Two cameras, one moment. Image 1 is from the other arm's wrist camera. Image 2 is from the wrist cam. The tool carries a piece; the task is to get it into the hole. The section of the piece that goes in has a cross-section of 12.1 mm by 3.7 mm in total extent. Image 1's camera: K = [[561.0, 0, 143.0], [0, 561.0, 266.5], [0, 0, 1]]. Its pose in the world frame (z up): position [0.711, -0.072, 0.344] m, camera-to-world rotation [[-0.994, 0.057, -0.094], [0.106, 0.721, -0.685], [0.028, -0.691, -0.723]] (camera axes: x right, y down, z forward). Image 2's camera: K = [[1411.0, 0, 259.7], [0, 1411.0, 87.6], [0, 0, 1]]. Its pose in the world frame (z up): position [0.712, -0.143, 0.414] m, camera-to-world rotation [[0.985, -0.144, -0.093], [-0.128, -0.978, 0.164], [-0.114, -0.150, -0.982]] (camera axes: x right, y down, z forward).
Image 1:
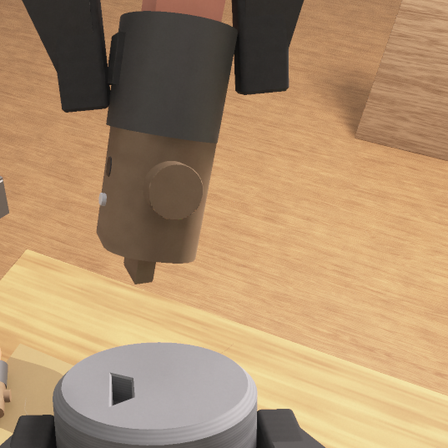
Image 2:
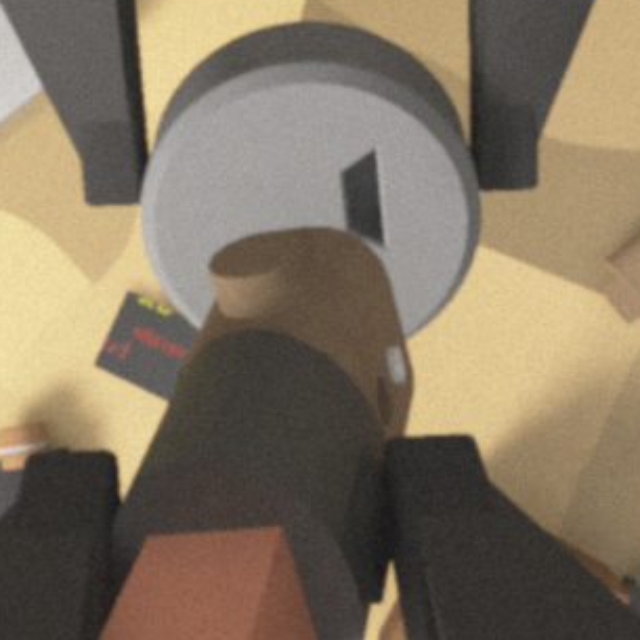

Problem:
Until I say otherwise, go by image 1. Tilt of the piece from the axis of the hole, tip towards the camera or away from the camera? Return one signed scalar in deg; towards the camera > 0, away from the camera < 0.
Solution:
-1
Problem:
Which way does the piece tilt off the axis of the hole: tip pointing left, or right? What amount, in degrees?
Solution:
11 deg left
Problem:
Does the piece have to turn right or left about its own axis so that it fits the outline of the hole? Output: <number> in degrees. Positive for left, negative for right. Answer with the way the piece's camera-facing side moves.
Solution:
9
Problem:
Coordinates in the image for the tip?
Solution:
(138, 275)
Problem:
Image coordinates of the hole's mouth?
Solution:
(121, 387)
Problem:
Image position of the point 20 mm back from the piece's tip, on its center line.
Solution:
(155, 166)
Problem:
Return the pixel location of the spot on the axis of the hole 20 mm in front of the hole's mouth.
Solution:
(116, 289)
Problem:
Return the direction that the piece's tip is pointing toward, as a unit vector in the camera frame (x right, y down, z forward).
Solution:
[-0.15, 0.95, 0.27]
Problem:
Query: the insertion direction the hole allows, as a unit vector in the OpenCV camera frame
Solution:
[0.03, 0.96, 0.27]
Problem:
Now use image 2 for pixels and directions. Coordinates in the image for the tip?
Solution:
(331, 302)
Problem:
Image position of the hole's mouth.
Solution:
(363, 200)
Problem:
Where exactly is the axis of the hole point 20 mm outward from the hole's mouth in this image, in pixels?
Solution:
(371, 287)
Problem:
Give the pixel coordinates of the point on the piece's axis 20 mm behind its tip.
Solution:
(294, 417)
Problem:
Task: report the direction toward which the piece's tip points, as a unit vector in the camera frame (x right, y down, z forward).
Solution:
[0.21, -0.37, 0.90]
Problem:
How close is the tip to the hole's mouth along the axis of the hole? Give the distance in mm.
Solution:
23 mm
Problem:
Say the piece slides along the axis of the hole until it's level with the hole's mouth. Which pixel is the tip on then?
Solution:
(328, 202)
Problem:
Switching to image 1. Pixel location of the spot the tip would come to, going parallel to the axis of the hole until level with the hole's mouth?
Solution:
(142, 387)
